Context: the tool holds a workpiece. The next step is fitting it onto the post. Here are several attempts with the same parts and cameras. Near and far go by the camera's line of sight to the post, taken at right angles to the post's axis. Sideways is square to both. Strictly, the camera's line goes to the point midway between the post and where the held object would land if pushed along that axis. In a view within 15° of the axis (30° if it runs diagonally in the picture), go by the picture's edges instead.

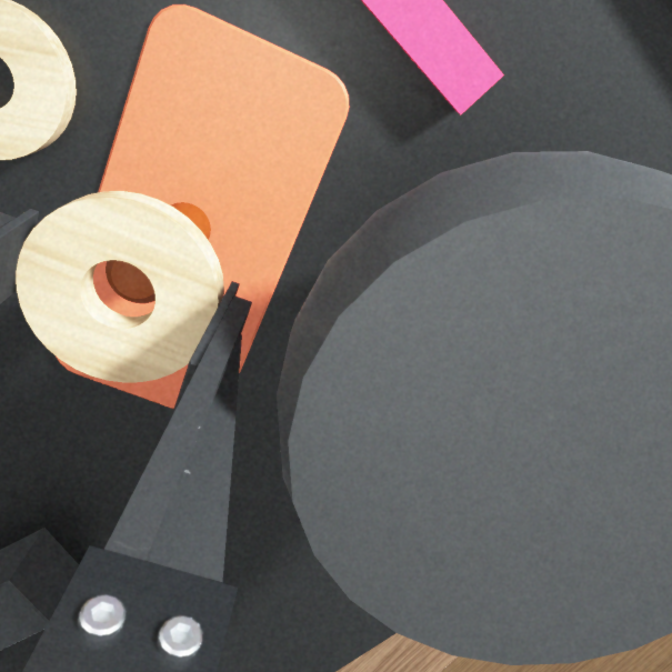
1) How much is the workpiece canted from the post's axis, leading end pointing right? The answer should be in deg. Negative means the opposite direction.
0
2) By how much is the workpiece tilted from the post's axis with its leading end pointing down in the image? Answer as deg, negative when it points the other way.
0
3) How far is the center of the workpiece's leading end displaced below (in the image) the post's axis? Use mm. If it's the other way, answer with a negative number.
0.1
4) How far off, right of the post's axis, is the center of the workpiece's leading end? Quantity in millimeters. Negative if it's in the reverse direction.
0.1
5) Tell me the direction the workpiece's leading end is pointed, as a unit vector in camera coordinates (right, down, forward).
[-0.03, -0.35, 0.94]

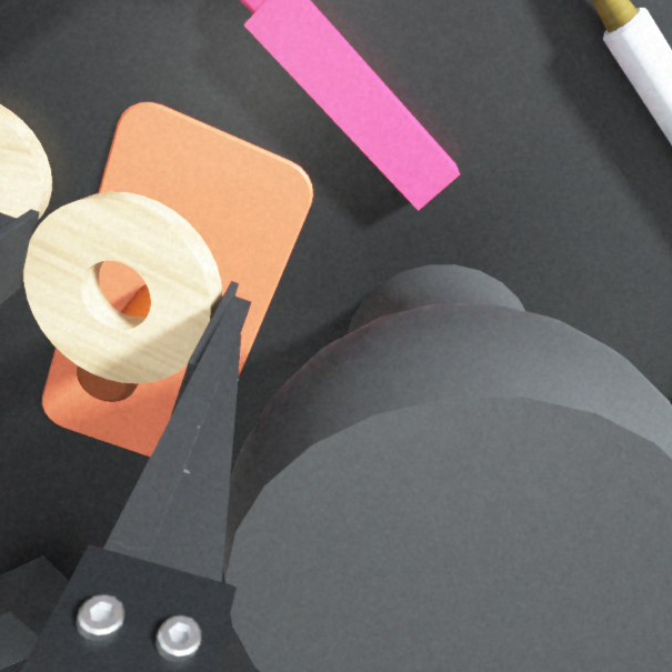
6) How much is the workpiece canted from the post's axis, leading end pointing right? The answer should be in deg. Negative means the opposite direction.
9
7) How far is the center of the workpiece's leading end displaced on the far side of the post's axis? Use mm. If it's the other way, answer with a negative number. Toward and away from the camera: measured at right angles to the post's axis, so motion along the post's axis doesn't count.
-30.1
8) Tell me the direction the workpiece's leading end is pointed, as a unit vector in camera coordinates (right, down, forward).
[0.14, -0.34, 0.93]

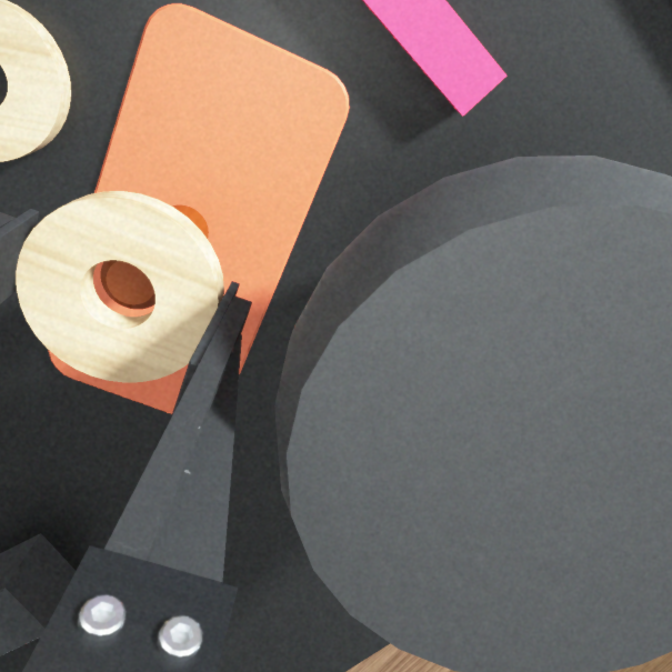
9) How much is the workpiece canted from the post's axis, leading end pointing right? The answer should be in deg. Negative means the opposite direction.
0
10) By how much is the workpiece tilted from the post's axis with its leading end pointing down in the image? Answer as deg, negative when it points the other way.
0
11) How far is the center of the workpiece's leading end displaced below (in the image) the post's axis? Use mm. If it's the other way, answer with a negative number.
0.0
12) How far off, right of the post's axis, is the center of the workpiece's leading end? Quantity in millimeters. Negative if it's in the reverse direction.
0.0
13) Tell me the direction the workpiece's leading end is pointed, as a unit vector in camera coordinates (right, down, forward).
[-0.03, -0.35, 0.94]

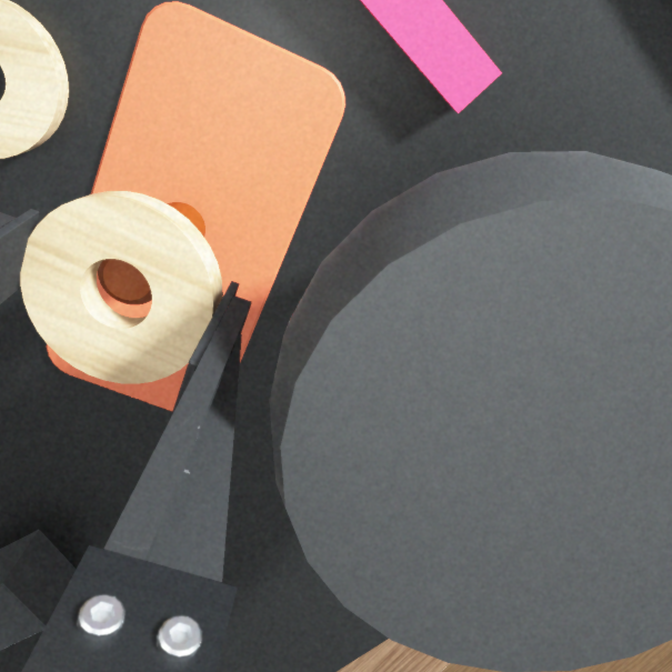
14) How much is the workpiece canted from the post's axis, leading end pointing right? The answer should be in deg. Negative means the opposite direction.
6
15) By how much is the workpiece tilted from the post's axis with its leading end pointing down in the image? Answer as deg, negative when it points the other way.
3
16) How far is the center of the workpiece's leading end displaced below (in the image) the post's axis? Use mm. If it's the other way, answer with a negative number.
0.7
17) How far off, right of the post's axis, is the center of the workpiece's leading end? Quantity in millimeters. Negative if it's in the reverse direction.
1.4
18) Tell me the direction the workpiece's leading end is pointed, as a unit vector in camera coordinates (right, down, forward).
[0.08, -0.30, 0.95]

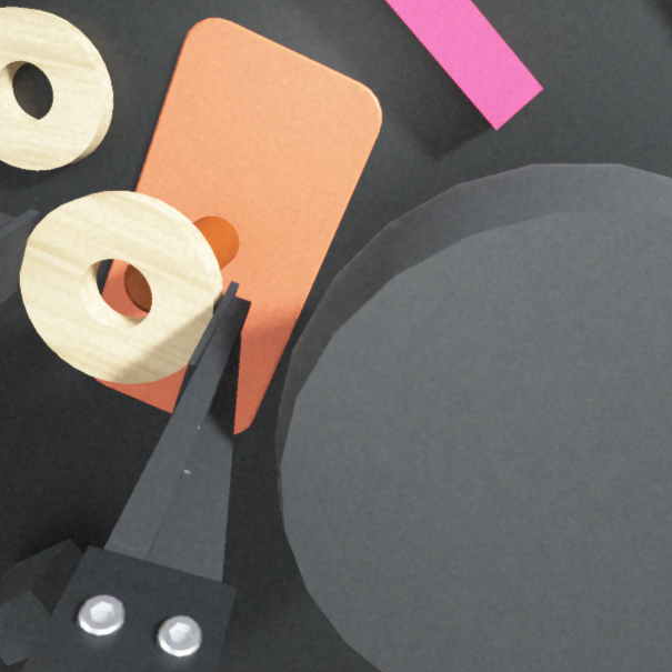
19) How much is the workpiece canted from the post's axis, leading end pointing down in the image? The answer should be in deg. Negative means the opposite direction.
0
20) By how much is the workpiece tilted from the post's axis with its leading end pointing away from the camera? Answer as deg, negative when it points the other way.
0
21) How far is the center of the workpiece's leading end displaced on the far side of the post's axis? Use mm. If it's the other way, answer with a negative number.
2.7
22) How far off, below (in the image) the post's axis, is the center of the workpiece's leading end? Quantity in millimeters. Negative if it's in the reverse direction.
-3.3
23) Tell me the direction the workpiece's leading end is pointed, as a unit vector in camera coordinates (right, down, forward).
[0.07, -0.31, 0.95]

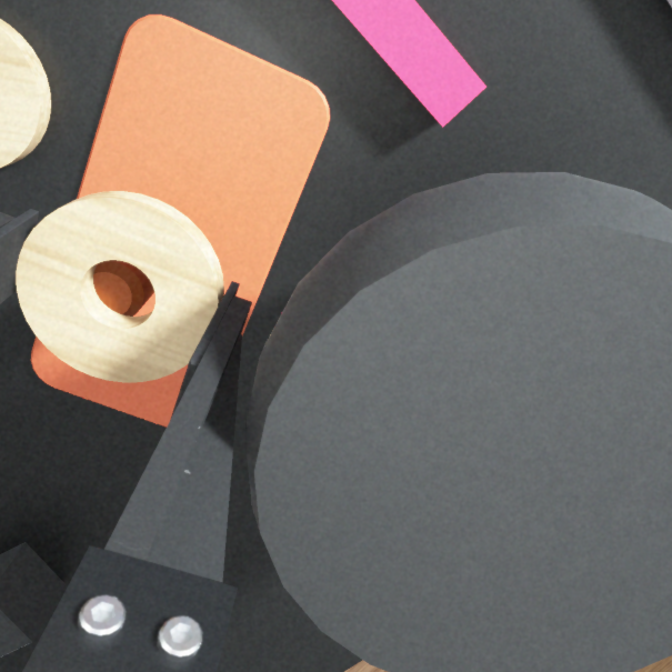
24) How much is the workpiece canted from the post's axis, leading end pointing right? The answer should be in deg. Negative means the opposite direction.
0
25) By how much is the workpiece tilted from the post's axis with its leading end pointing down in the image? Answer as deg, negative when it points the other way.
0
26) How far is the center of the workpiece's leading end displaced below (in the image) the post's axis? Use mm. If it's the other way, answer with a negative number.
-2.7
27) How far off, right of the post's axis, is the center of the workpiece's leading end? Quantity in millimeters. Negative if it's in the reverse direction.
5.3
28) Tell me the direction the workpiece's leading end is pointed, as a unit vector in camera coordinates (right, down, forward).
[-0.03, -0.35, 0.94]

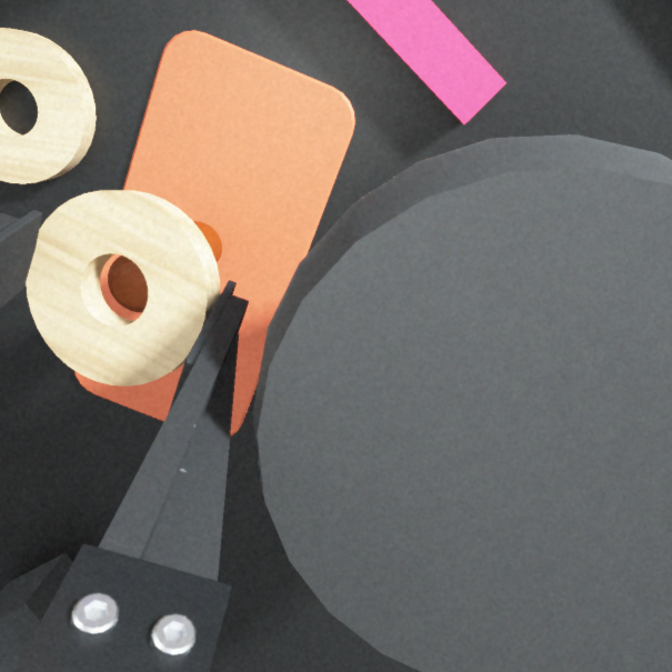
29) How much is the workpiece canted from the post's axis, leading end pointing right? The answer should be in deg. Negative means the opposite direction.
7
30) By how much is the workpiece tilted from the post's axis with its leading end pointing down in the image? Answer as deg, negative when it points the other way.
7
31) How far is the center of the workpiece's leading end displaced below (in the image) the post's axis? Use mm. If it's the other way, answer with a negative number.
-1.5
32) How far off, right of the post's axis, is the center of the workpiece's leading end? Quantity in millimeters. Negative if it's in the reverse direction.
2.2
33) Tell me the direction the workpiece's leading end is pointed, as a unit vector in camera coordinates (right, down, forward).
[0.18, -0.14, 0.97]

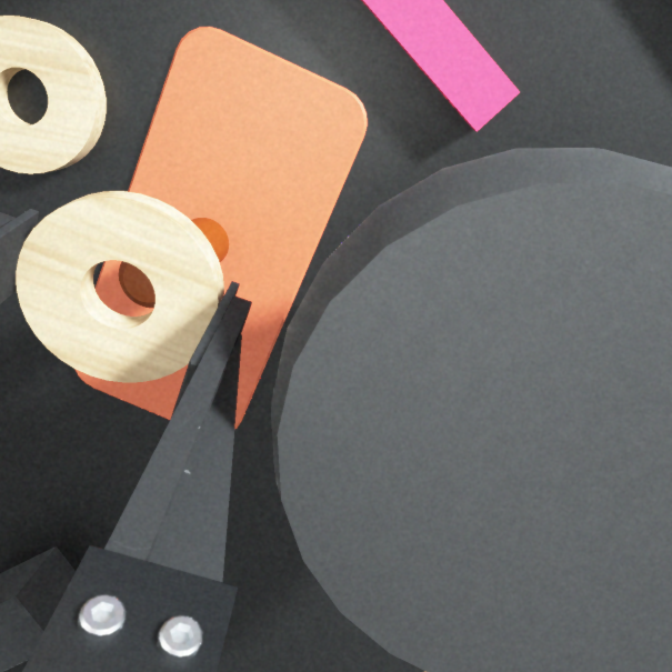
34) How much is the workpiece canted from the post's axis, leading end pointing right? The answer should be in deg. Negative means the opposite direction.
-4
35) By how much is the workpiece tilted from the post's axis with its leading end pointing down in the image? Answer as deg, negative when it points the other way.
-5
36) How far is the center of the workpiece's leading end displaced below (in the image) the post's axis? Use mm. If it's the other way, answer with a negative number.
-0.7
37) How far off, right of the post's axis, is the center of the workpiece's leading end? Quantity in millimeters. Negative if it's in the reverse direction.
-1.4
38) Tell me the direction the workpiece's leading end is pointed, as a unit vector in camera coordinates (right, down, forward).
[-0.03, -0.35, 0.94]
